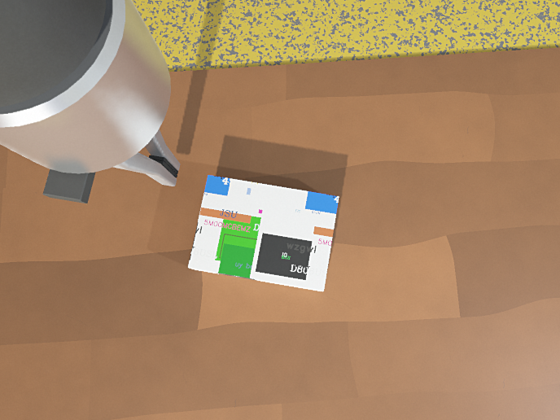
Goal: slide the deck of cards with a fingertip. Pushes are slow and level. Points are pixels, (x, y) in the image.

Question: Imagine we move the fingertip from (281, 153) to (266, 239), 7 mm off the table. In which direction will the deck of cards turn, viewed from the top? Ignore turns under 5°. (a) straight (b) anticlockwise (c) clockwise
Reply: a
